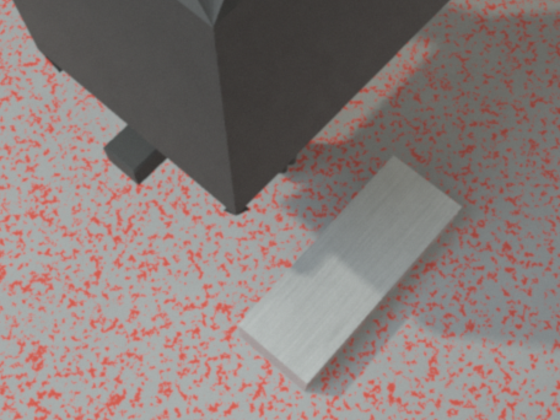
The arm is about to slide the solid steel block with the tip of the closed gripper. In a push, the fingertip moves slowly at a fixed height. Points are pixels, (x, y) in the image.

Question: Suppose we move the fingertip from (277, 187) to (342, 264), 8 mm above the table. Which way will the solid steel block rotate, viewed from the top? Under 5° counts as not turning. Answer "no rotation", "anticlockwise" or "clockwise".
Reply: no rotation
